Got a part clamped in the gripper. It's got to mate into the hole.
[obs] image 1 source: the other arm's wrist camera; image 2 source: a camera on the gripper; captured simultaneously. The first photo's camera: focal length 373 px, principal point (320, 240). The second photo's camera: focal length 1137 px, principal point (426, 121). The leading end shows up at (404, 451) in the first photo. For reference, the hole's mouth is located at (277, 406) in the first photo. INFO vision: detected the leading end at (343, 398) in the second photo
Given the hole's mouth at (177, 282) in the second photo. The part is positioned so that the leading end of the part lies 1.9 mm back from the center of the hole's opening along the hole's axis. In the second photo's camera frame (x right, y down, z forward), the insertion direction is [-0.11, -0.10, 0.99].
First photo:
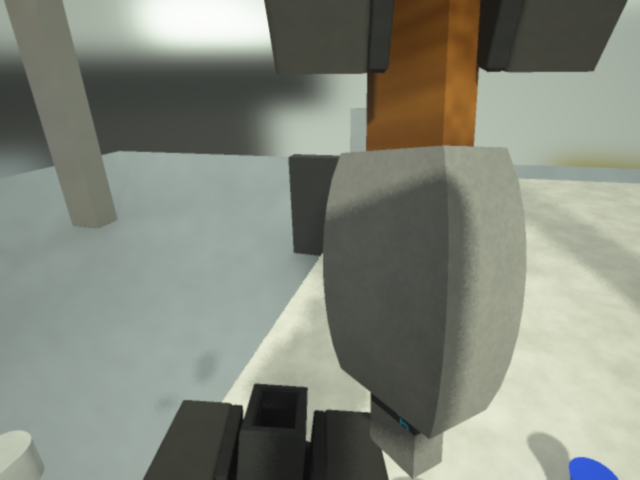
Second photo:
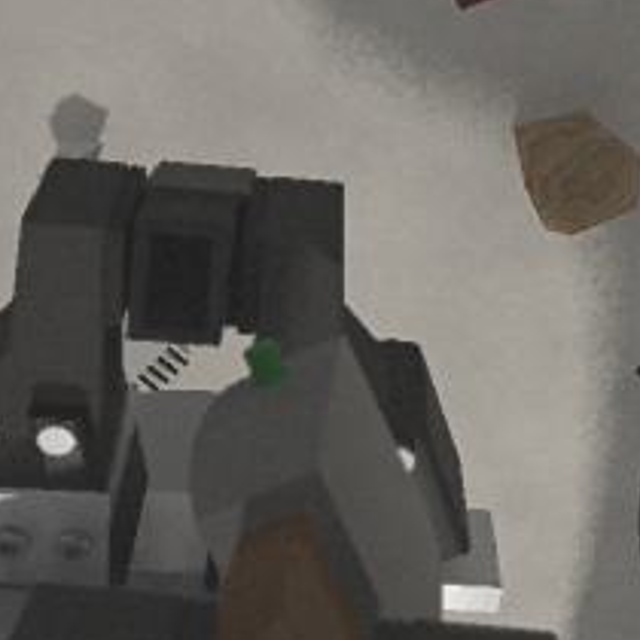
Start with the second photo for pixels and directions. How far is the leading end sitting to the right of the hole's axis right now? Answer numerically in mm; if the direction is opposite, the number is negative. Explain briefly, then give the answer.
Leading end at (343, 398), hole at (177, 282)
Gap along the axis ≈ 1.9 mm
Pushed straight in, it lands at (342, 392)
Its miss has a component of 178.0 px to the right
Scale that way ≈ 8.51 px/mm
Offset = 178.0 / 8.51 = 20.9 mm
=> +20.9
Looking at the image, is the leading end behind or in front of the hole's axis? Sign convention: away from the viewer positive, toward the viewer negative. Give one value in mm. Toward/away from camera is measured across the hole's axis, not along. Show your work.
The second photo: leading end at (343, 398), hole at (177, 282)
The first photo: leading end at (404, 451), hole at (277, 406)
Let g be the gap along the axis, d the offset away from the second photo's camera, and s the offset to the right in the second photo
s ≈ 20.9 mm
In the second photo it looks 4.8 mm out along the axis: 0.26 g + 0.92 d - 0.28 s = 4.8
In the first photo it looks -5.7 mm out along the axis: 0.83 g - 0.55 d - 0.05 s = -5.7
Solving: g = 1.7 mm, d = 11.1 mm
=> +11.1
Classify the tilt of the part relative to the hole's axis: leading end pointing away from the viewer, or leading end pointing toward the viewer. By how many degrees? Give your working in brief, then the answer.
Leading end at (343, 398)
30 mm back along its center line: (322, 513)
If it were straight, that would be at (353, 509)
The difference has a component of 7.8 px away from the viewer
At about 10.49 px/mm, that's 7.8 / 10.49 = 0.7 mm
Its rear end leans asin(0.7 / 30) = 1° that way, so its leading end points toward the viewer
=> 1° toward
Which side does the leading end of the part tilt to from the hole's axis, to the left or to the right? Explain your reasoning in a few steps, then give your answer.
Leading end at (343, 398)
30 mm back along its center line: (322, 513)
If it were straight, that would be at (353, 509)
The difference has a component of 30.6 px to the left
At about 10.84 px/mm, that's 30.6 / 10.84 = 2.8 mm
Its rear end leans asin(2.8 / 30) = 5° that way, so its leading end points to the right
=> right
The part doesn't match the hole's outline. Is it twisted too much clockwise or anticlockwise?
anticlockwise
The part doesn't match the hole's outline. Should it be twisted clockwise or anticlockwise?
clockwise
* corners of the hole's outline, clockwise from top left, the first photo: (262, 388), (297, 390), (294, 427), (253, 424)
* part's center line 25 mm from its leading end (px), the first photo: (409, 295)
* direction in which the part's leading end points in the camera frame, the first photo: [0.01, 0.98, 0.19]
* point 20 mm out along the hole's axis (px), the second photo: (155, 331)
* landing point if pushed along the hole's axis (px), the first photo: (402, 461)
